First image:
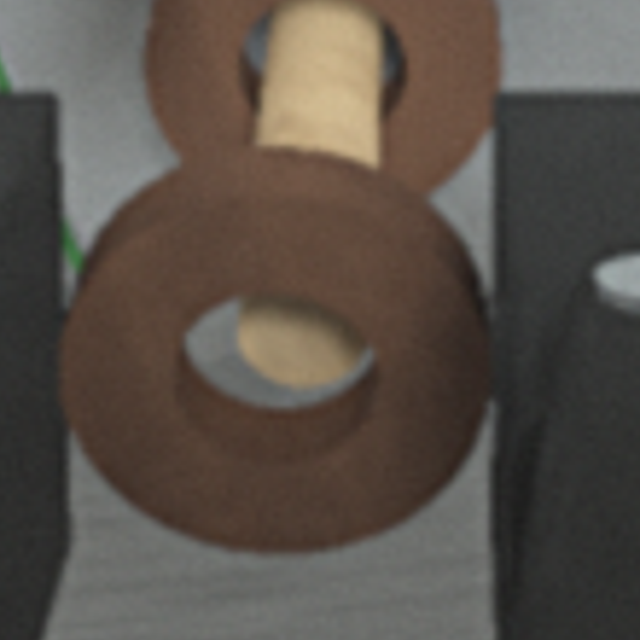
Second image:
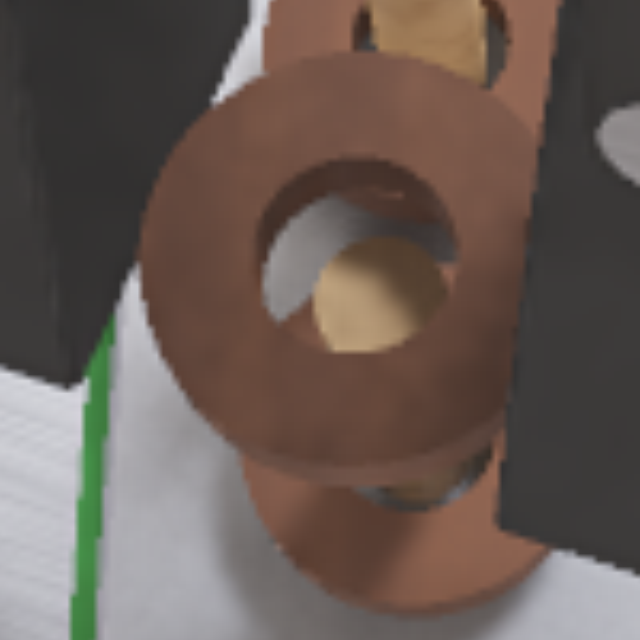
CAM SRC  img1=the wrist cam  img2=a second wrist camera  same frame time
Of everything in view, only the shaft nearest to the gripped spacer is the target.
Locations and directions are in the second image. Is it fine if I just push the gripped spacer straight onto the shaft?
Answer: Yes. It's lined up and straight, so slide it straight on.
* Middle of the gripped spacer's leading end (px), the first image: (280, 324)
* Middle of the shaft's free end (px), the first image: (303, 330)
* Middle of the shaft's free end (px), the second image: (381, 300)
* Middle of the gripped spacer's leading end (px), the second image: (362, 283)
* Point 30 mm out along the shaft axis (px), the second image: (320, 56)
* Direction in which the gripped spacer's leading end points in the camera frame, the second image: [0.05, 0.16, 0.99]
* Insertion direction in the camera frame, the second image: [0.05, 0.16, 0.99]
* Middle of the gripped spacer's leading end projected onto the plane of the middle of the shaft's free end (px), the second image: (363, 284)
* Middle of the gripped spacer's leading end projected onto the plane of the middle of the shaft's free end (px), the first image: (280, 322)
